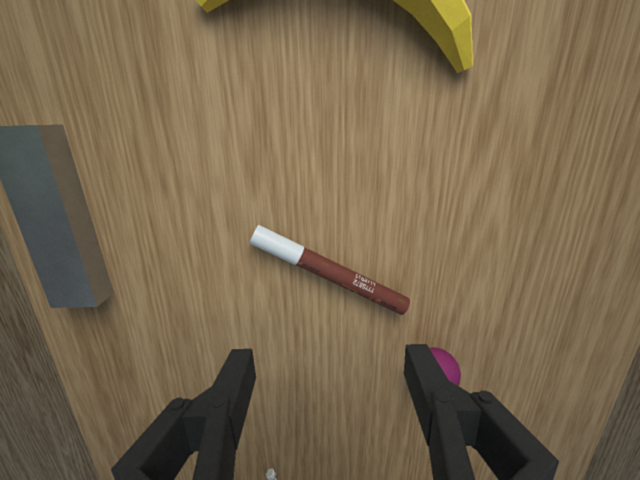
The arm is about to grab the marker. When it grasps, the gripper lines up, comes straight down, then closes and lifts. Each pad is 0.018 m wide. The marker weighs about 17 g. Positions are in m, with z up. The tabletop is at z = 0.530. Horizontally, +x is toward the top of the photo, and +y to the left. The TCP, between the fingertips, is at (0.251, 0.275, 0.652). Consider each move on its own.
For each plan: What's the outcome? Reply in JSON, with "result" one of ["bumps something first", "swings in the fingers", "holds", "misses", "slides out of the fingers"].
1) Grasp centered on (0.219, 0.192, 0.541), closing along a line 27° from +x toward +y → {"result": "misses"}
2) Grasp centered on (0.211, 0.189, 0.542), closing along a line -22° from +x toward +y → {"result": "misses"}
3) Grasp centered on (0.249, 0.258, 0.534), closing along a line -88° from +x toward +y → {"result": "bumps something first"}
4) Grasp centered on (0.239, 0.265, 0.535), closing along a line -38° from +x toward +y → {"result": "holds"}
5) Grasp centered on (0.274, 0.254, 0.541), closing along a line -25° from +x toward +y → {"result": "bumps something first"}
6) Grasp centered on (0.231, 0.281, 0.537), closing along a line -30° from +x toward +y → {"result": "holds"}
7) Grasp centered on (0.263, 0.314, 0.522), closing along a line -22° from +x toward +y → {"result": "bumps something first"}
